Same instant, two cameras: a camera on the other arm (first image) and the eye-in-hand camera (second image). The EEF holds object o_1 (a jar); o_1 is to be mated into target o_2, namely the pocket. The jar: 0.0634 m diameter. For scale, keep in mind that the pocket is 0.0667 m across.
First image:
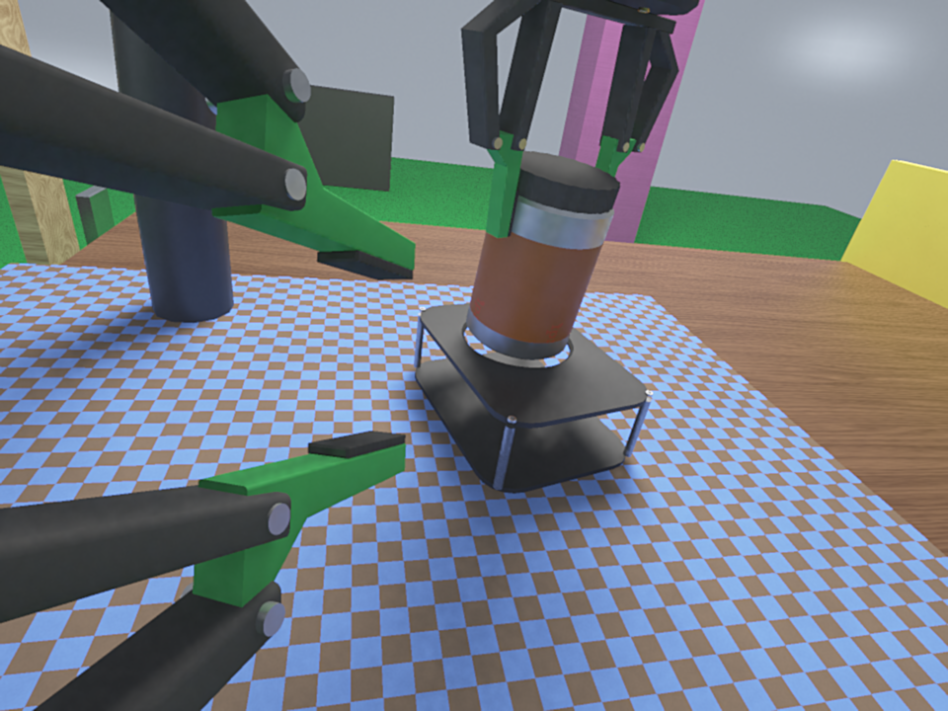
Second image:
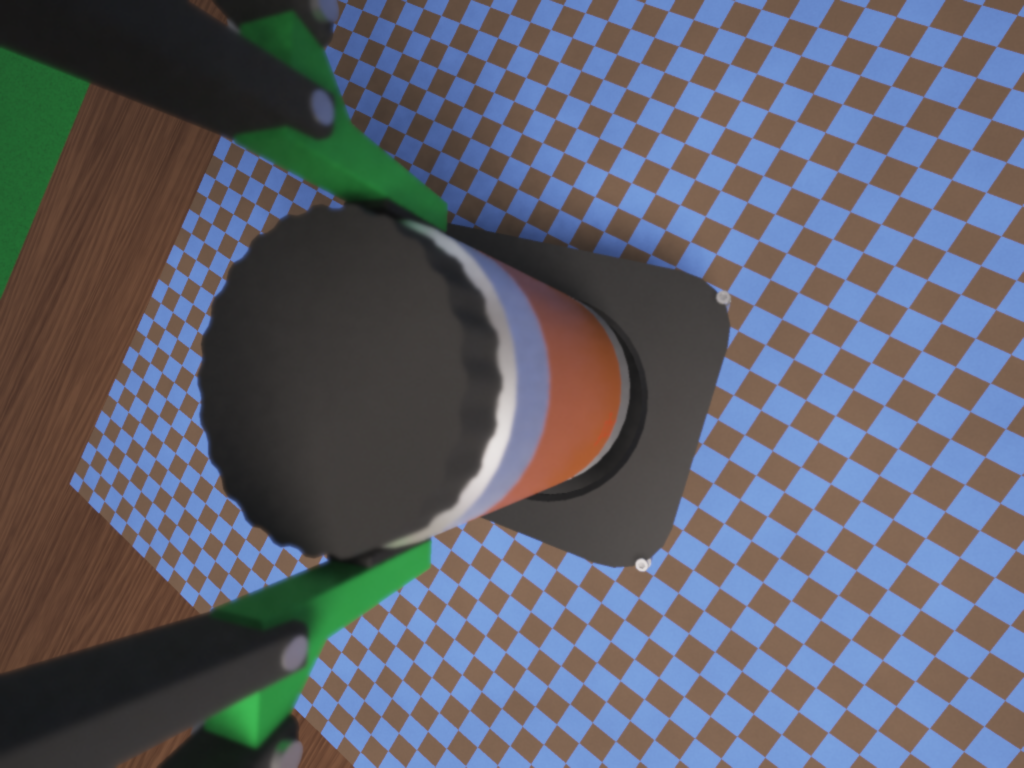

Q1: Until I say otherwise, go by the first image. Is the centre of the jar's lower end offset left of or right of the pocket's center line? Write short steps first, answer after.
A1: Leading end at [515, 331], pocket at [517, 337]
Gap along the axis ≈ 4.9 mm
Pushed straight in, it lands at [514, 338]
Its miss has a component of 2.8 px left
Scale that way ≈ 1.61 px/mm
Offset = 2.8 / 1.61 = 1.7 mm
Answer: Left
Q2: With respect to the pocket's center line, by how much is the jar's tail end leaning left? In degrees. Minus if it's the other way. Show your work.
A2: Leading end at [515, 331]
50 mm back along its center line: [537, 257]
If it were straight, that would be at [531, 254]
The difference has a component of 7.1 px right
At about 1.77 px/mm, that's 7.1 / 1.77 = 4.0 mm
Its tail end leans asin(4.0 / 50) = 5° that way, so its leading end points left
Answer: -5
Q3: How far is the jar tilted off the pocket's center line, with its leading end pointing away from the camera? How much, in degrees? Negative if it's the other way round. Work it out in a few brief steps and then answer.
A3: If it were straight, the jar would be seen about 64° from end-on
It's seen about 60° from end-on
Its tail end leans 64 - 60 = 4° closer to the camera, so its leading end points farther from the camera
Answer: +4
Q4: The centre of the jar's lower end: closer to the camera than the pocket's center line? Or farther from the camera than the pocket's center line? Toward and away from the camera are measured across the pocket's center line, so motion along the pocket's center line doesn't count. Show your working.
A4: The first image: leading end at [515, 331], pocket at [517, 337]
The second image: leading end at [536, 388], pocket at [541, 397]
Let g be the gap along the axis, d the offset away from the first image's camera, and s the offset to the right in the first image
s ≈ -1.7 mm
In the first image it looks 3.1 mm out along the axis: 0.89 g + 0.45 d = 3.1
In the second image it looks -3.2 mm across the axis (down is positive): 0.78 d + 0.63 s = -3.2
Solving: g = 4.9 mm, d = -2.7 mm
Answer: Closer
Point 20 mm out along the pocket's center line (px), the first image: [523, 308]
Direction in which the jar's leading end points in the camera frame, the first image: [-0.20, 0.81, 0.55]
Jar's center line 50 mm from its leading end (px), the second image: [460, 385]
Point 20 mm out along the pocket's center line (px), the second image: [523, 397]
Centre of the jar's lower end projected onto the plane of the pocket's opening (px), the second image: [540, 388]
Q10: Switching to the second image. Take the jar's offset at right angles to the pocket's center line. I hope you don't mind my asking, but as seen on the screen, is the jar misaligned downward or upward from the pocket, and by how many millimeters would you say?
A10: Upward, 3.2 mm
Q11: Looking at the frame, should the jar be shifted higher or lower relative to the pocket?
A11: Lower
